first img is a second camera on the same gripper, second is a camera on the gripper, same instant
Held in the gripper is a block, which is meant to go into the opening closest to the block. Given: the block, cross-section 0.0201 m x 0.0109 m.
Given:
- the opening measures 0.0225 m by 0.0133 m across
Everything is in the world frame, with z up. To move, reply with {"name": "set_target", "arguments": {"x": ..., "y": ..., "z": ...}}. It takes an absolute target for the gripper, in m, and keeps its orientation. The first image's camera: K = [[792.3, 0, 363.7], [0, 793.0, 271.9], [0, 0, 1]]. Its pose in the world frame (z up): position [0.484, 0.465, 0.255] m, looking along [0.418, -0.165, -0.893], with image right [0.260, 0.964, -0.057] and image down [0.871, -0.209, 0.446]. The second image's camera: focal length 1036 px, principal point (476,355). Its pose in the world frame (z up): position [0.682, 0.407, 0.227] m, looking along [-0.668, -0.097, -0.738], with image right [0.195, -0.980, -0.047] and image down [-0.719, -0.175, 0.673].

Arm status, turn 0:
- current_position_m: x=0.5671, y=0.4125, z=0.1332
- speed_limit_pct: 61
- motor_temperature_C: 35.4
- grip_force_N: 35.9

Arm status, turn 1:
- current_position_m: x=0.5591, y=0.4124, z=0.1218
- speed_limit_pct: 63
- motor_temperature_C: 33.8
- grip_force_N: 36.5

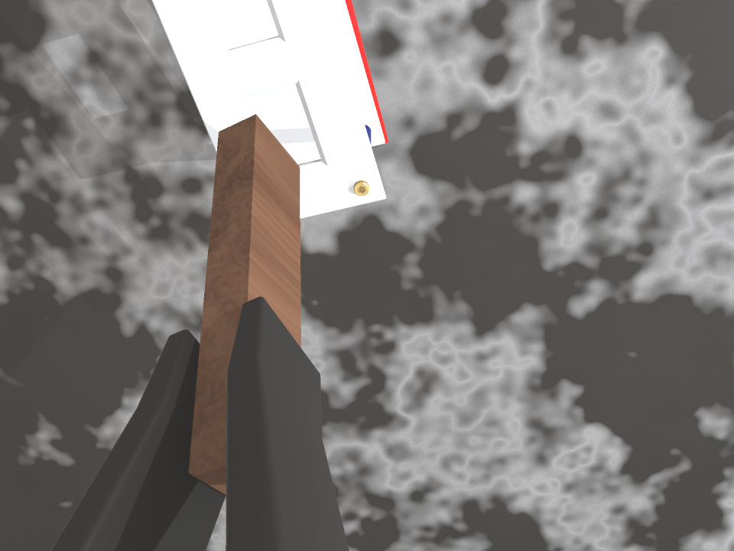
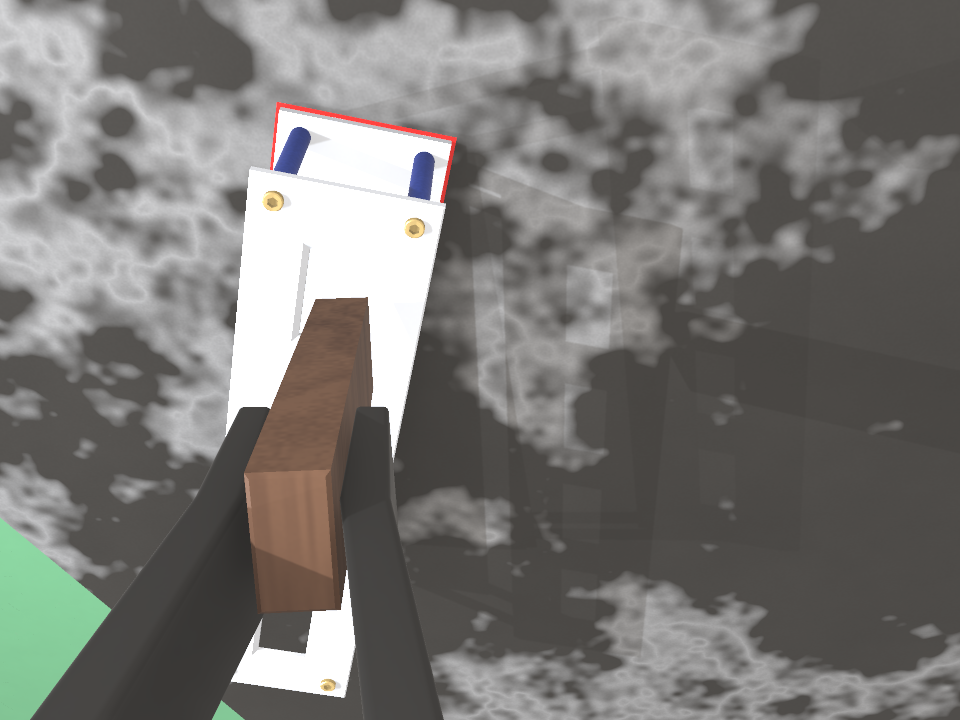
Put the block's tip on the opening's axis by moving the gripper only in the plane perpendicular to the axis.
{"name": "set_target", "arguments": {"x": 0.5617, "y": 0.4167, "z": 0.1214}}
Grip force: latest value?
36.5 N
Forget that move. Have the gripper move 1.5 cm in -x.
{"name": "set_target", "arguments": {"x": 0.5441, "y": 0.4124, "z": 0.1218}}
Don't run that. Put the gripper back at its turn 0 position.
{"name": "set_target", "arguments": {"x": 0.5671, "y": 0.4125, "z": 0.1332}}
